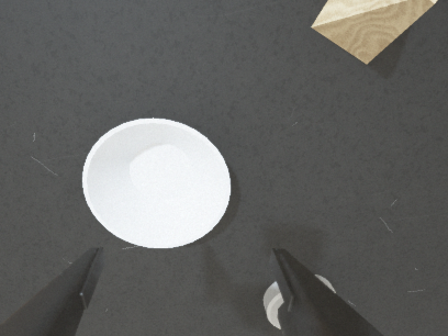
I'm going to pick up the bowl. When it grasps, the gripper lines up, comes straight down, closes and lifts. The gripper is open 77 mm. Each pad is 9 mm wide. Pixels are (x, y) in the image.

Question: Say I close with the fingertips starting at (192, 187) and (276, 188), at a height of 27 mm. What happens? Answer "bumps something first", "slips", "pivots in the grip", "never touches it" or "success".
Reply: pivots in the grip
